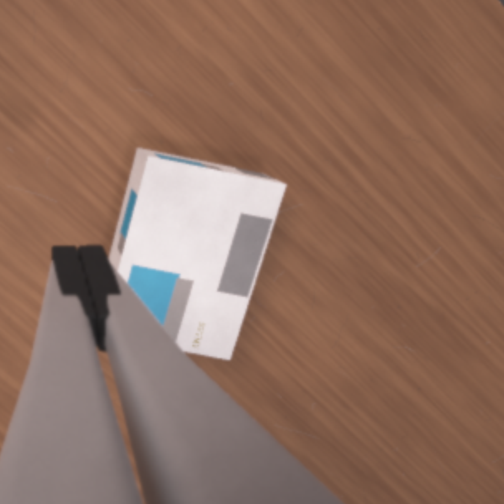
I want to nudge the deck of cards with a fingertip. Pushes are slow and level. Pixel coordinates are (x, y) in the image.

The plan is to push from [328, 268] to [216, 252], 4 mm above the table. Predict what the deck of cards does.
It slides along with almost no turn.

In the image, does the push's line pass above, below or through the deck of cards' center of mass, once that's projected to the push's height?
Through it
